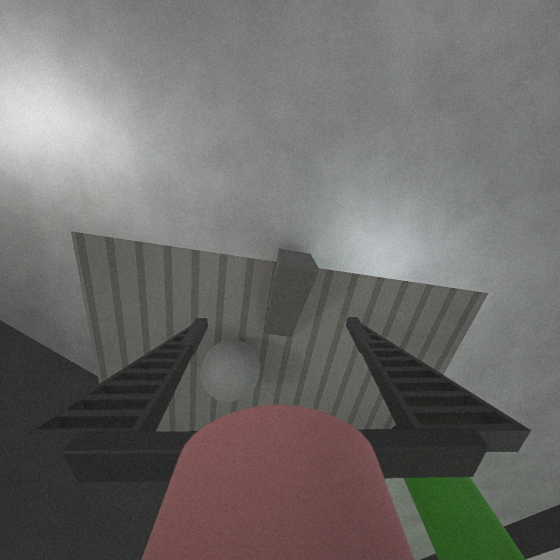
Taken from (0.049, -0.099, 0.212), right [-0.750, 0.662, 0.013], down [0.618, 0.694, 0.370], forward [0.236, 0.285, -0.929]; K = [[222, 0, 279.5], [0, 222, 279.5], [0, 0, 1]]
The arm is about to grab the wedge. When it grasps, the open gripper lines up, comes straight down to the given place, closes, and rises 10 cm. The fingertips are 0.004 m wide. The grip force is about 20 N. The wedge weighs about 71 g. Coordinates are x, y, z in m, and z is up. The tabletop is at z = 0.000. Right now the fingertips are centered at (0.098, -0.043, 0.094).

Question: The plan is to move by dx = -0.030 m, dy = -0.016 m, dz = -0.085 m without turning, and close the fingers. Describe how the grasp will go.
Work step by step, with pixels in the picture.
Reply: Open fingertips: (243, 241) and (336, 241)
Their height above the table: 0.010 m
Way in: clear.
Between the pads: nothing. They close 0.006 m to the side of it.
Answer: The fingers miss it, and close on air.

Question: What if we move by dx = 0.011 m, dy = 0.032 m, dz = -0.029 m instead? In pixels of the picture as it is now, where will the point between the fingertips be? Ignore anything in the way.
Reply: (294, 336)

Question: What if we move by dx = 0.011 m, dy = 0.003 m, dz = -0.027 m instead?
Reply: (269, 313)
